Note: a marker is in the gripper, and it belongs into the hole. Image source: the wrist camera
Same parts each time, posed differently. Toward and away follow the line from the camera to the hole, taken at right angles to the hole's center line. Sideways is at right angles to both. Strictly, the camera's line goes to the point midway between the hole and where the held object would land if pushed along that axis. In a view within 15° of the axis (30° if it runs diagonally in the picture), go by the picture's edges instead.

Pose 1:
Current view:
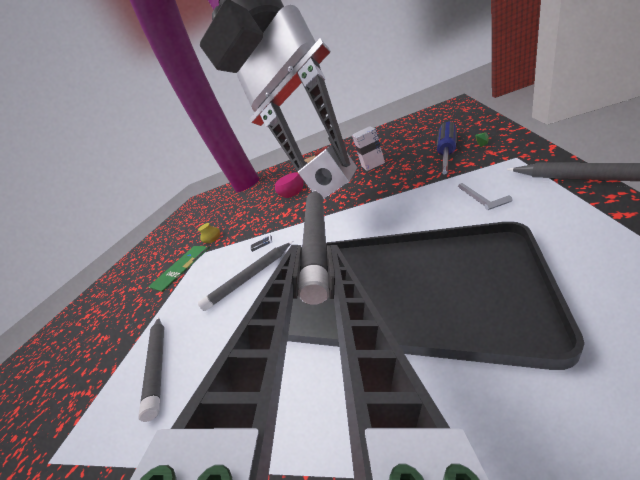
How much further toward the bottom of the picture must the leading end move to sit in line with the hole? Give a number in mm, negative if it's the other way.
-3.0
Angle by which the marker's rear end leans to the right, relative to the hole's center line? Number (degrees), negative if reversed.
+17
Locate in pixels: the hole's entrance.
[323, 176]

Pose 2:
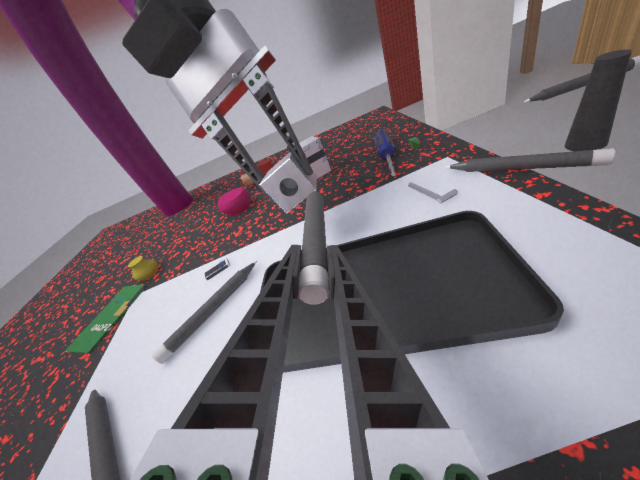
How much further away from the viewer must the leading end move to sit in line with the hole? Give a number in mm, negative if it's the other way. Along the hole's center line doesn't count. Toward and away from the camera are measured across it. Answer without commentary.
+4.8
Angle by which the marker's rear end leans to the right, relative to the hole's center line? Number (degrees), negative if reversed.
0
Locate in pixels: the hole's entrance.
[288, 187]

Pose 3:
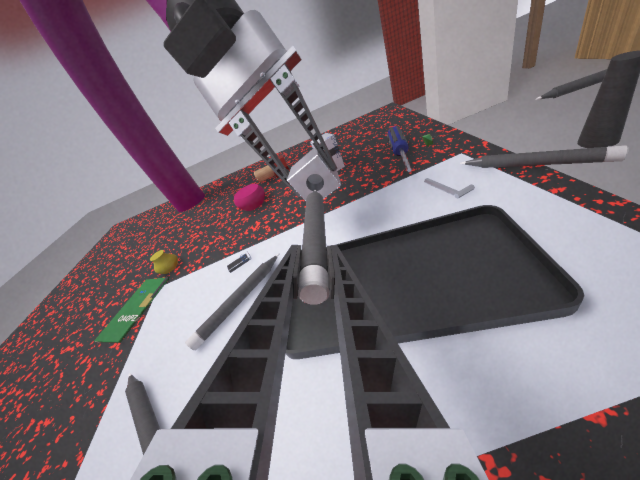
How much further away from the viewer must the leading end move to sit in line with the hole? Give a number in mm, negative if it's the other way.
0.0
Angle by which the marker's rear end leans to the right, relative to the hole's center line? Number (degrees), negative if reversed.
0
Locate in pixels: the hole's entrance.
[315, 182]

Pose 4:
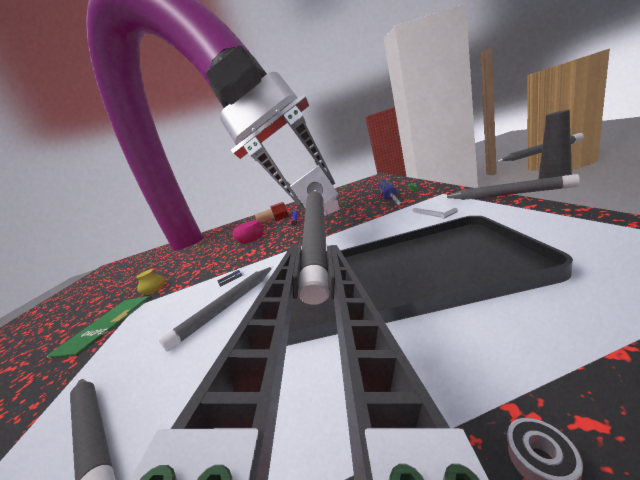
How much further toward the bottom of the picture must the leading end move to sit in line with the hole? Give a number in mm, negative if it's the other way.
-0.4
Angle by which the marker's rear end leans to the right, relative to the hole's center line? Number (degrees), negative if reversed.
-1
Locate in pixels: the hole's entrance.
[315, 190]

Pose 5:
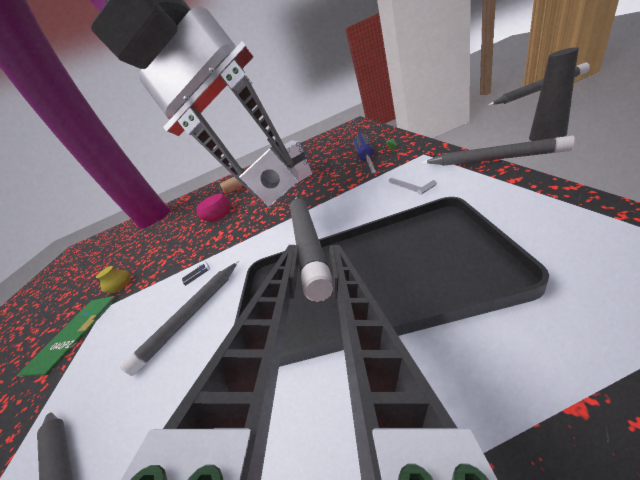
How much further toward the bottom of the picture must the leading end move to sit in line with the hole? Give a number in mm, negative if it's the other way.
-14.2
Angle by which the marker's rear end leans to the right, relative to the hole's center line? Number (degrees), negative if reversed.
+4
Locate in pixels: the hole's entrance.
[270, 179]

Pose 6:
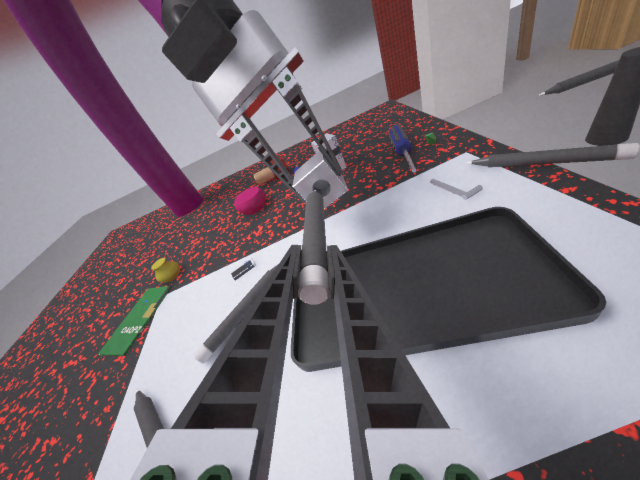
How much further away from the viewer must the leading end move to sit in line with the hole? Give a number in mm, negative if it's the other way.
+3.1
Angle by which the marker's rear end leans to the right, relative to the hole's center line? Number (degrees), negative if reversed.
-1
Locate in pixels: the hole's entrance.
[321, 188]

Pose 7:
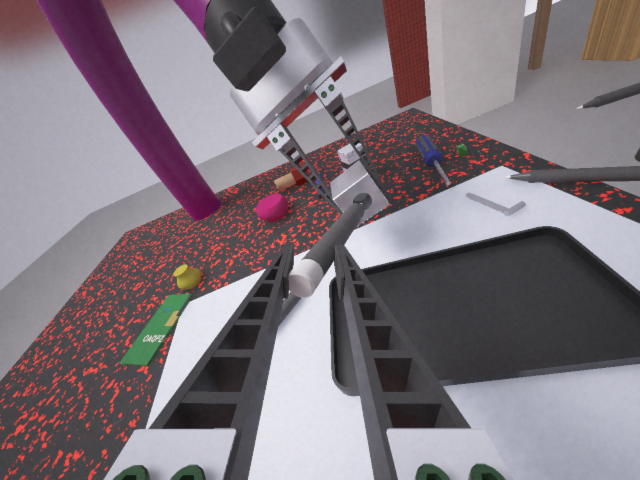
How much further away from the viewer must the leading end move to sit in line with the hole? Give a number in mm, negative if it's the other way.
+1.6
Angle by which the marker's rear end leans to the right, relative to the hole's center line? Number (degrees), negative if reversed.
-16
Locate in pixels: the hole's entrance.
[362, 201]

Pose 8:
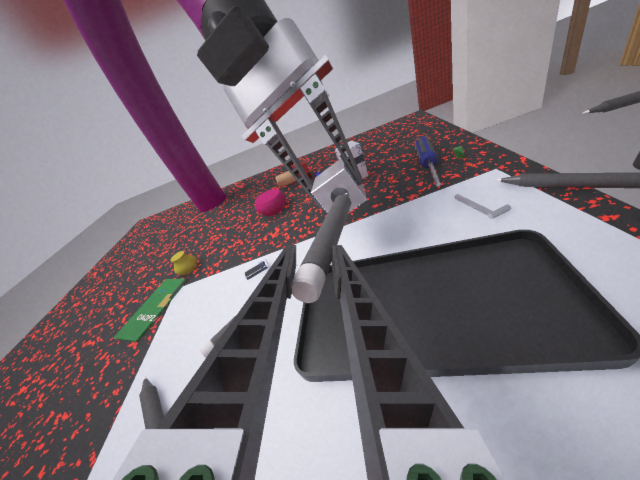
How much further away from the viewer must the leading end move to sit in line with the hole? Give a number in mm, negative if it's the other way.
+5.4
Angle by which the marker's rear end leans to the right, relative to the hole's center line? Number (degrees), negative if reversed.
-9
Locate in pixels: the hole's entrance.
[339, 196]
